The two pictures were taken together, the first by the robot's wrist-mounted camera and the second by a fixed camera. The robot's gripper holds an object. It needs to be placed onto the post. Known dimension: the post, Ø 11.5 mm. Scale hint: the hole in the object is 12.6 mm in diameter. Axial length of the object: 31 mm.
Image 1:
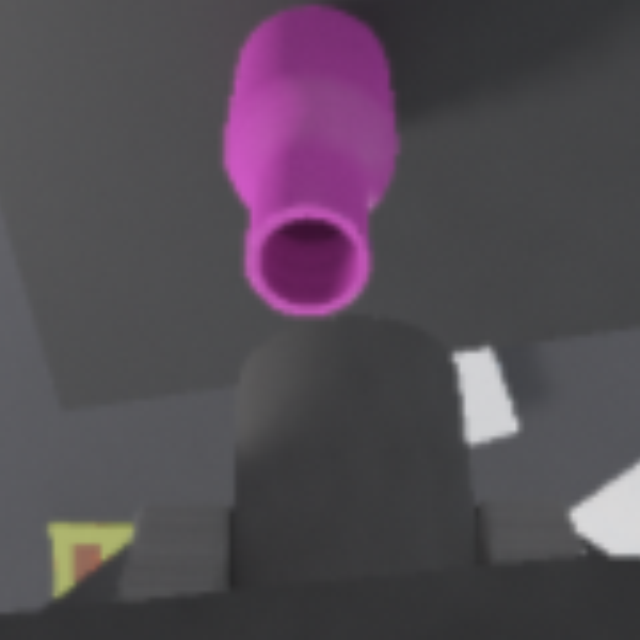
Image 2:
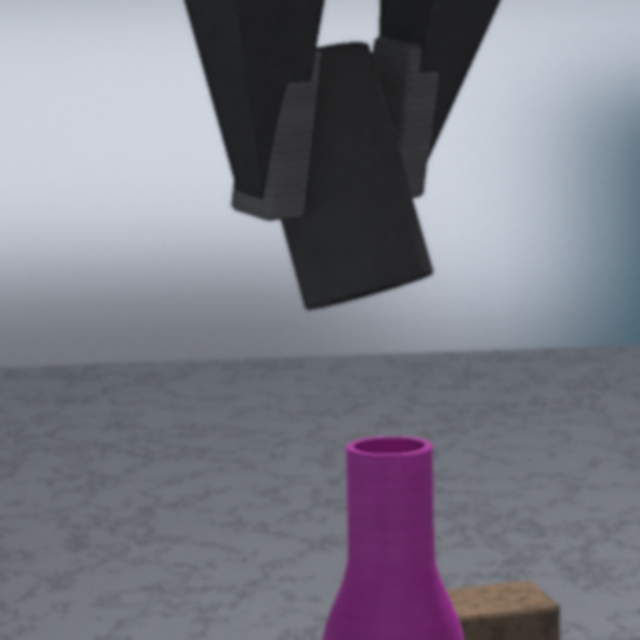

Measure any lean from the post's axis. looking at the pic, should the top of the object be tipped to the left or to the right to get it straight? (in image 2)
right
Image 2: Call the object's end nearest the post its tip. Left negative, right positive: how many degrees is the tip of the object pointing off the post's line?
15°
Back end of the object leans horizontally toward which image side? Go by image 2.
Left
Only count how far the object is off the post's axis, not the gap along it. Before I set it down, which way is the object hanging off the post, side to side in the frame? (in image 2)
Left
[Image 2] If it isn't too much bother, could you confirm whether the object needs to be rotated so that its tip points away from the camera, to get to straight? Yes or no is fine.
Yes
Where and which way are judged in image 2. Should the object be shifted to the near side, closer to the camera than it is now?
No
